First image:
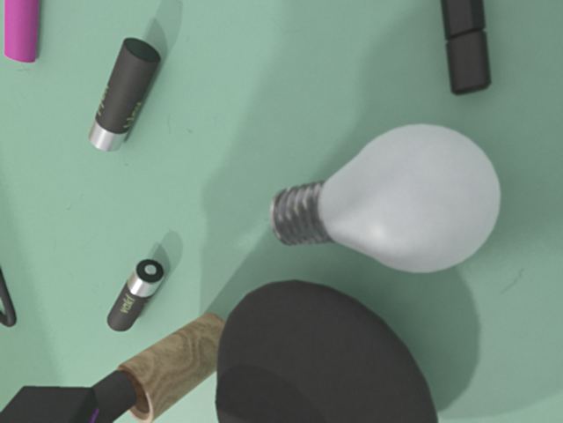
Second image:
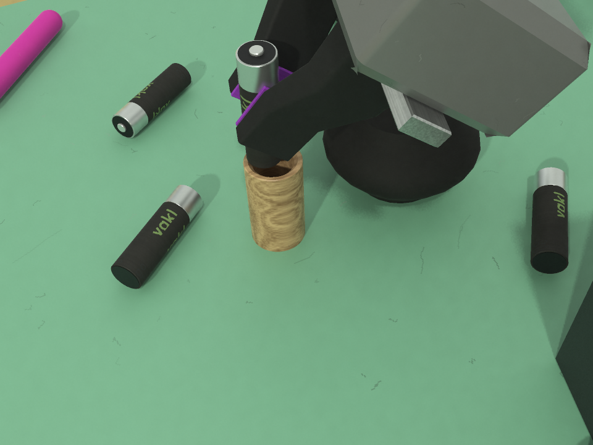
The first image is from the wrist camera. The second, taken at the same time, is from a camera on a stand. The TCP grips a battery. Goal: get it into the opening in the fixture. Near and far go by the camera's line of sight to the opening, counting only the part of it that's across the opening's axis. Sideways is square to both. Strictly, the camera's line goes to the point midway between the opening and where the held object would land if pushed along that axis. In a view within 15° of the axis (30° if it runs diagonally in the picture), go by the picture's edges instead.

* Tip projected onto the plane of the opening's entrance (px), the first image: (127, 385)
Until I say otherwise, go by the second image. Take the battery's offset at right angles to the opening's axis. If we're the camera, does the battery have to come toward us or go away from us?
toward us
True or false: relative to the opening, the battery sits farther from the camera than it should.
True
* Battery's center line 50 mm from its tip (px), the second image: (256, 52)
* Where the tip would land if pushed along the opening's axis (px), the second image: (264, 156)
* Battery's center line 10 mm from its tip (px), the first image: (99, 406)
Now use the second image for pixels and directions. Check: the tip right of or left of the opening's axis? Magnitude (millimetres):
Left, 3 mm
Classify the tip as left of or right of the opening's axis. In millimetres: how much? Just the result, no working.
Left, 3 mm
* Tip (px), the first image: (125, 386)
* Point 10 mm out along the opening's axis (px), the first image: (106, 413)
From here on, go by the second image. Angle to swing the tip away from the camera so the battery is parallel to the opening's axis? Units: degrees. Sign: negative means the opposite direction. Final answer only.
-5
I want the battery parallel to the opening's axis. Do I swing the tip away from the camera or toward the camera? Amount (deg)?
Toward, 5°
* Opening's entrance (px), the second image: (272, 159)
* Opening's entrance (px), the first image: (132, 394)
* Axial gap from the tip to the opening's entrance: 1 mm
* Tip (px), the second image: (264, 155)
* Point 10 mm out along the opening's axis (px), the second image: (271, 140)
